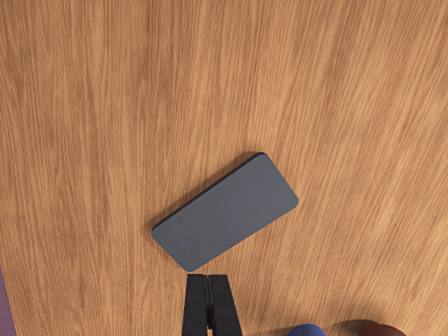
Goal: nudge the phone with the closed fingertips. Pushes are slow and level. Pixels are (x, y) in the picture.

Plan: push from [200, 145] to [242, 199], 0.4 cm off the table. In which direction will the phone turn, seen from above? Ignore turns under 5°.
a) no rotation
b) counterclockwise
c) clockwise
c
